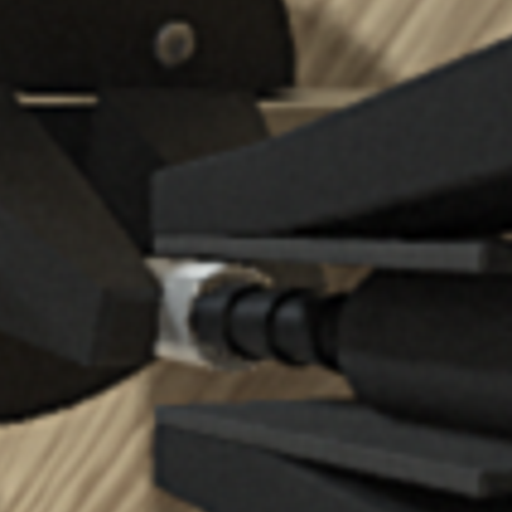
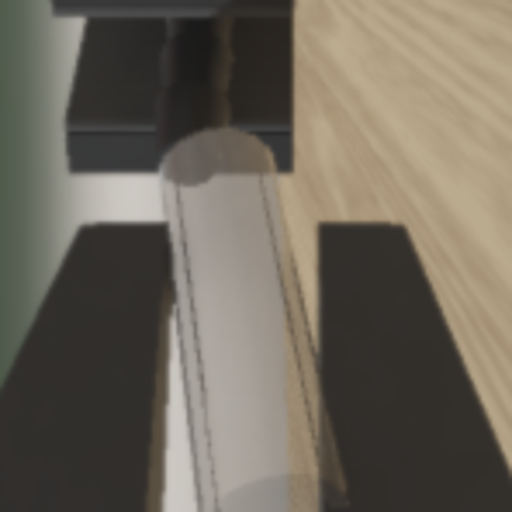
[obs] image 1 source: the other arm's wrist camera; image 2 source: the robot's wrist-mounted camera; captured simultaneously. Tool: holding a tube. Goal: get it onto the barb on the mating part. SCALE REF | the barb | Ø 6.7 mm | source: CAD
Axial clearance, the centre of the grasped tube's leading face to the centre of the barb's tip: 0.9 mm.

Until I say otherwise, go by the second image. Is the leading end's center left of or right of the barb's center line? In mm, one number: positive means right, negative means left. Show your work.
Leading end at (216, 169), barb at (187, 163)
Gap along the axis ≈ 0.9 mm
Pushed straight on, it lands at (216, 162)
Its miss has a component of 29.0 px right
Scale that way ≈ 12.01 px/mm
Offset = 29.0 / 12.01 = 2.4 mm
Final answer: 2.4
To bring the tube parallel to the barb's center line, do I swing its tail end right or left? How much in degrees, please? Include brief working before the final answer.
Leading end at (216, 169)
20 mm back along its center line: (250, 372)
If it were straight, that would be at (203, 375)
The difference has a component of 46.4 px right
At about 14.32 px/mm, that's 46.4 / 14.32 = 3.2 mm
Its tail end leans asin(3.2 / 20) = 9° that way, so its leading end points left
Final answer: 9 degrees left
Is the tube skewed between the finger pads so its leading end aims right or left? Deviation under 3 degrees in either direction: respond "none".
left
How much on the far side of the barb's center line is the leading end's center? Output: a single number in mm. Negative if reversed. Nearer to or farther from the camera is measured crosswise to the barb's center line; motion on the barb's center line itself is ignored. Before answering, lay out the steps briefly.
The second image: leading end at (216, 169), barb at (187, 163)
The first image: leading end at (235, 319), barb at (216, 318)
Let g be the gap along the axis, d the offset away from the second image's camera, and s the offset to the right in the second image
s ≈ 2.4 mm
In the second image it looks 0.3 mm out along the axis: 0.69 g + 0.72 d - 0.01 s = 0.3
In the first image it looks -0.1 mm across the axis (down is positive): -0.98 d - 0.2 s = -0.1
Solving: g = 0.9 mm, d = -0.4 mm
Final answer: -0.4
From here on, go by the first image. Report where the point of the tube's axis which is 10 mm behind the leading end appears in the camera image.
(197, 312)
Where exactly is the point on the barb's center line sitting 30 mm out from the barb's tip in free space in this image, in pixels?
(70, 302)
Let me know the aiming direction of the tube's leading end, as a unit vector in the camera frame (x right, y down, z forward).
[0.19, 0.00, -0.98]
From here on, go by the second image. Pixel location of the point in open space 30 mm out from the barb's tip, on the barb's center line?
(158, 499)
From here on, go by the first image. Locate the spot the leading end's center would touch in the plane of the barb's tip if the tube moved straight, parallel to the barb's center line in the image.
(240, 319)
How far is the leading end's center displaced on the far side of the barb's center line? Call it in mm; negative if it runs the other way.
2.4
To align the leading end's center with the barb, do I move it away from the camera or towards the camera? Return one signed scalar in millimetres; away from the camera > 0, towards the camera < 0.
-2.4
